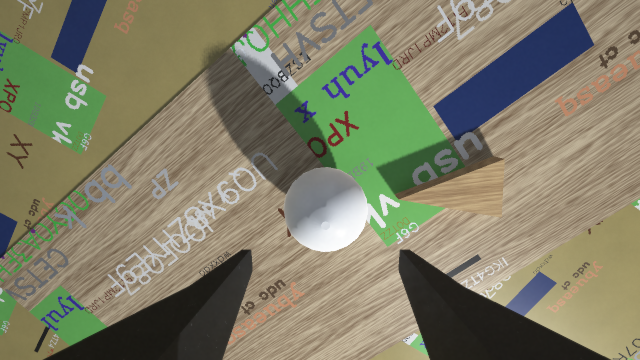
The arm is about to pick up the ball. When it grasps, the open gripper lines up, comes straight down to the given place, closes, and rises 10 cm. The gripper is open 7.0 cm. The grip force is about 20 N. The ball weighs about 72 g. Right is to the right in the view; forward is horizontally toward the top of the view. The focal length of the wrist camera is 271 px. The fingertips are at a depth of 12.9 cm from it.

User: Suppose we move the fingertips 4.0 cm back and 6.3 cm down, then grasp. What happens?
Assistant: The fingers miss it, and close on air.
